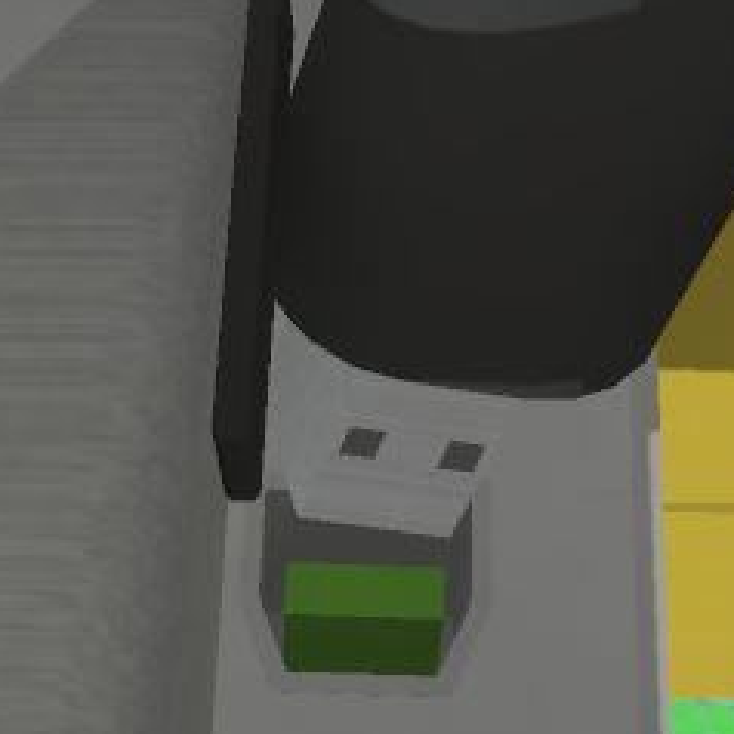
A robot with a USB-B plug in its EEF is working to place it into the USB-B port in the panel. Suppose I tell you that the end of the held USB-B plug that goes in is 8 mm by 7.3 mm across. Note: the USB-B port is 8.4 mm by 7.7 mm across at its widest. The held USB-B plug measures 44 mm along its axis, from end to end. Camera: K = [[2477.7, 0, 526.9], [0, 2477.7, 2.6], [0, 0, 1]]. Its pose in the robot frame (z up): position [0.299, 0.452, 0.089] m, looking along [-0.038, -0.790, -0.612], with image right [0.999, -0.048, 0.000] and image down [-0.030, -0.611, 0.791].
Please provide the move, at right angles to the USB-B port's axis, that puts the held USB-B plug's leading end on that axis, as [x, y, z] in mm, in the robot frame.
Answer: [0.0, 0.0, 1.0]

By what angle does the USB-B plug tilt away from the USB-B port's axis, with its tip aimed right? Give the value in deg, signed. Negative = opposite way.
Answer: -10.9

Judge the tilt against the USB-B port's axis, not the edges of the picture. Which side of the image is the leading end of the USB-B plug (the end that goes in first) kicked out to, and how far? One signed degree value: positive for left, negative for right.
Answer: 10.9°

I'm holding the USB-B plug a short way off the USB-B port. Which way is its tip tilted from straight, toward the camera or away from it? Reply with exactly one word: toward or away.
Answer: toward

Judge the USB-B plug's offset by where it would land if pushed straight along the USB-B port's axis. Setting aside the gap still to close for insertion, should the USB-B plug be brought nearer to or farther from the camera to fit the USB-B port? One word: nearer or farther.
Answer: nearer

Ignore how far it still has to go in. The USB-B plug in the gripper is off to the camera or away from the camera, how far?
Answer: Away from the camera, 1.0 mm.

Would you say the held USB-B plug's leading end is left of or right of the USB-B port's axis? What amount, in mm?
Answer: 0.1 mm left

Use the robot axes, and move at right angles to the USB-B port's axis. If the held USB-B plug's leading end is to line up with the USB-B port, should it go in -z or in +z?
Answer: +z

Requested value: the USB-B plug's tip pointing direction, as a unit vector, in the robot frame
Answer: [-0.33, -0.94, 0.07]
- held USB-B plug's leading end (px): (375, 443)
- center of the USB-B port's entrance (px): (365, 582)
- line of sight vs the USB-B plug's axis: 34.0 deg
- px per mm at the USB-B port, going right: 25.0
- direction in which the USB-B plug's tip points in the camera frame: [-0.28, 0.64, 0.71]
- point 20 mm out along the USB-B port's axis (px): (389, 329)
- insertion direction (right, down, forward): [-0.09, 0.61, 0.79]
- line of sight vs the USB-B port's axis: 24.6 deg
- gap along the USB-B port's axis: 9.9 mm
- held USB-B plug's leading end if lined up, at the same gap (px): (376, 468)
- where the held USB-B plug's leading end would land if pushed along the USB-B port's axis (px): (365, 559)
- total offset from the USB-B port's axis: 1.0 mm
